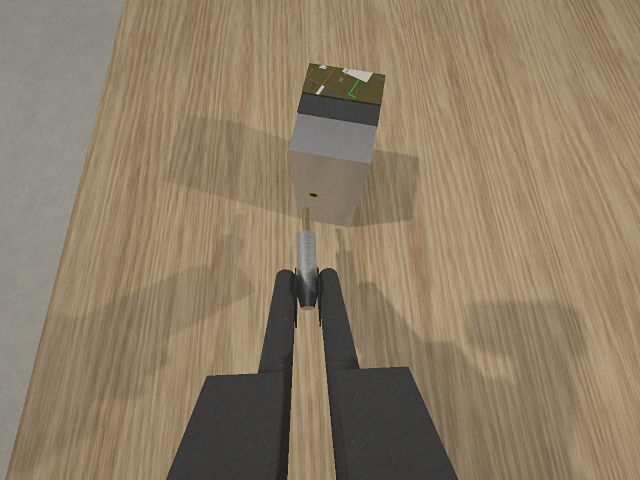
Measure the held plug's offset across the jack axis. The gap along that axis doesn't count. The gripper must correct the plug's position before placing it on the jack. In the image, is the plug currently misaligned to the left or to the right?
To the left
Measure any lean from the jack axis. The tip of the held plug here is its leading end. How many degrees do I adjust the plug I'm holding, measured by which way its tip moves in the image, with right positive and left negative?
11°
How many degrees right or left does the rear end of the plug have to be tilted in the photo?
11° left.
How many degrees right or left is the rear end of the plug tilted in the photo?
11° right.
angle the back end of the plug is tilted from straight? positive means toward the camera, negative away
+13°
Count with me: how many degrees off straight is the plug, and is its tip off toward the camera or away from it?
13 degrees, away from the camera.
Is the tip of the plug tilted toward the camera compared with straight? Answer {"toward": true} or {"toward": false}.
{"toward": false}
